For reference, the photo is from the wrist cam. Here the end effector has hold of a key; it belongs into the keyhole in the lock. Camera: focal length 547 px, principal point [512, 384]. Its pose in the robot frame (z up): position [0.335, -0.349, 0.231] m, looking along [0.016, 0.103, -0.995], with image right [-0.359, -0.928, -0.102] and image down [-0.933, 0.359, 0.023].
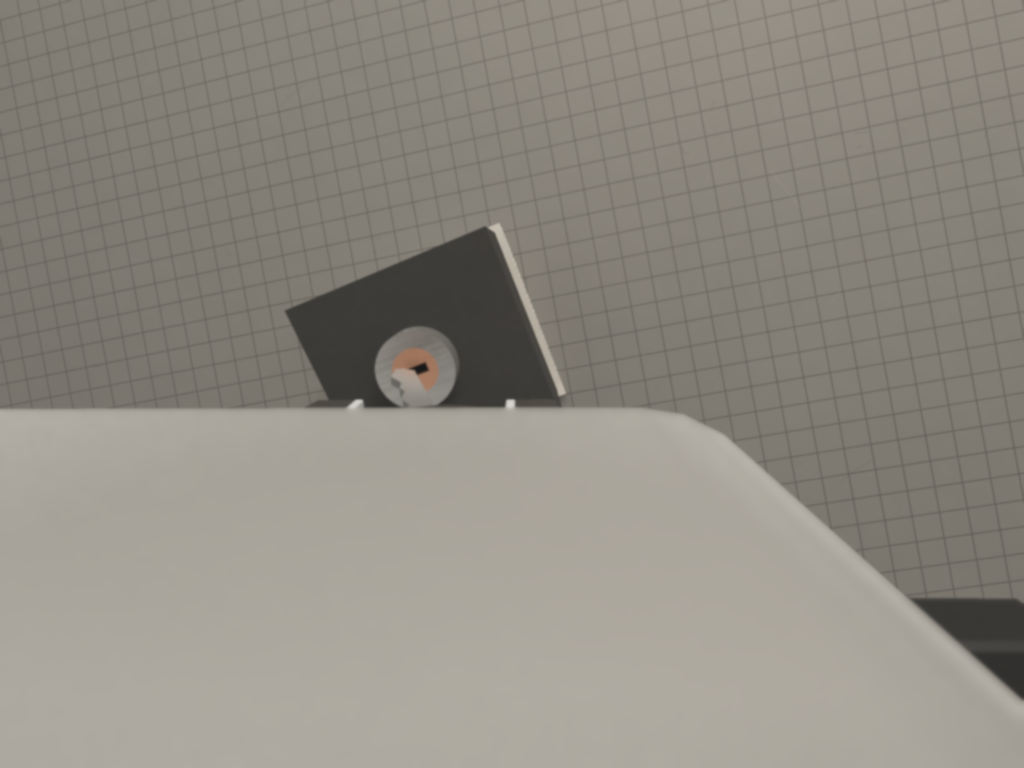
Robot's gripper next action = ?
Tilt the key's tail end 19° left and 4° toward the top of the picture, pivoting on its tip. Turn it 21° counterclockwise, as seen from its tail end. Move the key 3 mm right and 1 mm toward the bottom of the picture. Then guide it straight in.
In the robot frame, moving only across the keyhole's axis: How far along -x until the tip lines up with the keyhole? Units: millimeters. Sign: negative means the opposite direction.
+2
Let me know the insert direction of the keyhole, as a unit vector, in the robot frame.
[0.23, 0.00, -0.97]
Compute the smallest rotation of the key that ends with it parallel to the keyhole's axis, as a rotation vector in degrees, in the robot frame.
[-16, 11, -4]
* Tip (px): [399, 372]
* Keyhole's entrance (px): [415, 371]
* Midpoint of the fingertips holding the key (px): [436, 431]
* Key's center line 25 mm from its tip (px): [413, 402]
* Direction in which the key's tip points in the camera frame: [-0.32, -0.29, 0.90]
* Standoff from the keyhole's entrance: 5 mm
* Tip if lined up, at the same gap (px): [411, 375]
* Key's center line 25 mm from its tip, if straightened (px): [376, 396]
